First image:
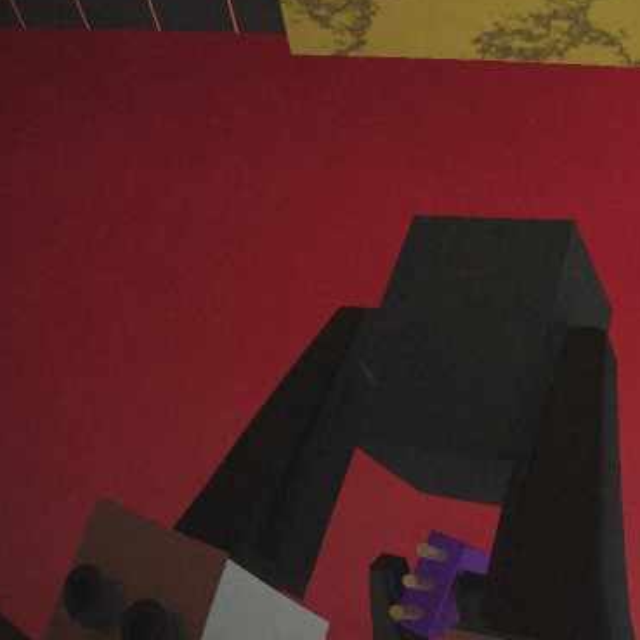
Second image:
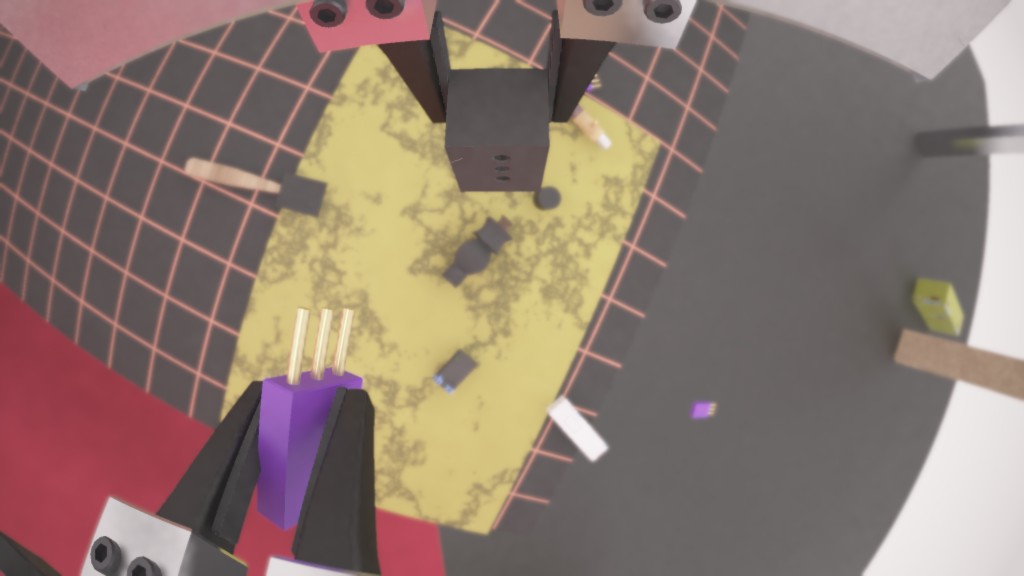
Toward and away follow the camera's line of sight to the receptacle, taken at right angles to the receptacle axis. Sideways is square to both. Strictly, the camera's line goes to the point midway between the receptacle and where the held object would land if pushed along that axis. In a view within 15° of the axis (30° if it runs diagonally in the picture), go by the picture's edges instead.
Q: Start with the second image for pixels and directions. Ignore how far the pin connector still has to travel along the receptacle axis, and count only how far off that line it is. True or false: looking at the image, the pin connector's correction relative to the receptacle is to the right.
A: True
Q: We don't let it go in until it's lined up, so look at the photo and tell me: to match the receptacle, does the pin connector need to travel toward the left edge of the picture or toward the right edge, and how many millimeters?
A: Toward the right edge, 27.5 mm
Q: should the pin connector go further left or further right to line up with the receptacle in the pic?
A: further right
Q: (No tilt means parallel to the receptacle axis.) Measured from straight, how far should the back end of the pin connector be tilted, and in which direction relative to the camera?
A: 10°, toward the camera
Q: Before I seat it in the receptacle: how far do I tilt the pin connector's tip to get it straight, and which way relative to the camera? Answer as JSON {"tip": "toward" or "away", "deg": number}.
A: {"tip": "away", "deg": 10}
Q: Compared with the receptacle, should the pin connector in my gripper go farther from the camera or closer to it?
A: It should go farther from the camera.
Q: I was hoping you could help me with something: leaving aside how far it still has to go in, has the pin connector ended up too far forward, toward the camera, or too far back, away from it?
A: forward
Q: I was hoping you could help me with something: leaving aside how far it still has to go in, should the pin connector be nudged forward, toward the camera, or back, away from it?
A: back
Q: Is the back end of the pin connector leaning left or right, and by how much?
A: Left, 11°
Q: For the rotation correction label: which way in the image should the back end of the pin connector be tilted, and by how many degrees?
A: Right, 11°
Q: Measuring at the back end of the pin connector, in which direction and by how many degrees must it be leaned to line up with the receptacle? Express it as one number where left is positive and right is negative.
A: -11°
